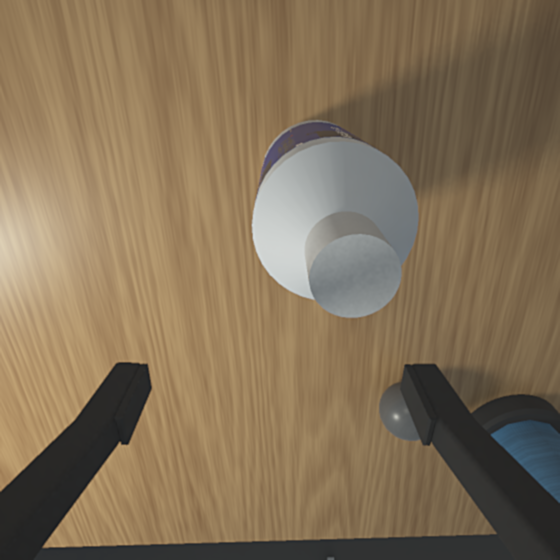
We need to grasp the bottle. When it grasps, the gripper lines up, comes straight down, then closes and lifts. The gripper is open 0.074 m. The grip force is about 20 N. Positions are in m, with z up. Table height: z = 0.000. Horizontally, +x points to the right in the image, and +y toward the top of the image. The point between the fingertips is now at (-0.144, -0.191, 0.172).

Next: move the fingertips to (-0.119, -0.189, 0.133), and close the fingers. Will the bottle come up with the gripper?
No.

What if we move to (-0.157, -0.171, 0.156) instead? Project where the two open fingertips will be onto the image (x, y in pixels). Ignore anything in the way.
(114, 291) and (354, 292)

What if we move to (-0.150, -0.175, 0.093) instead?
(182, 234) and (344, 235)
